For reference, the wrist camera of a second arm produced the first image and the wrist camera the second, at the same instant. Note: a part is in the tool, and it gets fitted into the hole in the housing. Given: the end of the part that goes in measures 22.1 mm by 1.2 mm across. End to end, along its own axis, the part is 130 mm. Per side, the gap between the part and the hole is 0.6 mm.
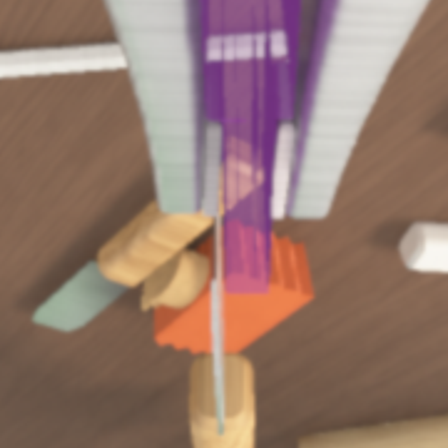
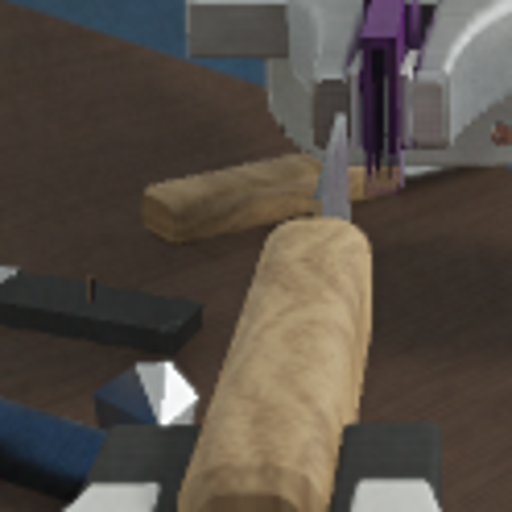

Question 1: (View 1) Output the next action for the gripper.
Move the part 4.9 mm right and 5.4 mm to the near side. Then push it straight in.
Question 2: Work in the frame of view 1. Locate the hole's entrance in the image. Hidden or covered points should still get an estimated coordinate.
(245, 217)
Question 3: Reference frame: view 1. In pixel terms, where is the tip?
(214, 238)
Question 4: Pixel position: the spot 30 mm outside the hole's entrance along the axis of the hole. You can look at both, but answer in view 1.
(244, 325)
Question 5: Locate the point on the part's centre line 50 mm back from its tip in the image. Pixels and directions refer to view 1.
(221, 382)
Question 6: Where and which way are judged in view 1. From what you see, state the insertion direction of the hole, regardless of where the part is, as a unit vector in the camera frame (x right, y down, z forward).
[-0.04, -0.72, -0.70]
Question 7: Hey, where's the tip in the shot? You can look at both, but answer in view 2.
(346, 169)
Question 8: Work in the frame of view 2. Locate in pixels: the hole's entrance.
(380, 117)
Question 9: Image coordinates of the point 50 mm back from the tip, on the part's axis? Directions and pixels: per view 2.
(321, 276)
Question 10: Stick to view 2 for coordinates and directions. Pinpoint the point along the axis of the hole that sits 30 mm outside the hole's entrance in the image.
(370, 169)
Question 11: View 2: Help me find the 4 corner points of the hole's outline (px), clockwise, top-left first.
(371, 47), (386, 47), (389, 186), (375, 186)
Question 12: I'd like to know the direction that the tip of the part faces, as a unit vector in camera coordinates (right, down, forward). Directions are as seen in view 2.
[-0.02, -0.34, 0.94]
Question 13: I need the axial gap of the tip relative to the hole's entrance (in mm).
11.6 mm
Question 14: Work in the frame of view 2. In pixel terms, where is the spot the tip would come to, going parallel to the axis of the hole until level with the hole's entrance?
(351, 149)
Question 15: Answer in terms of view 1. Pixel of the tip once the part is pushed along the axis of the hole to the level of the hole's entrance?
(212, 191)
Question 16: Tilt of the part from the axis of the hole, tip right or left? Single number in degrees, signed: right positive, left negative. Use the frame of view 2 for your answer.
0
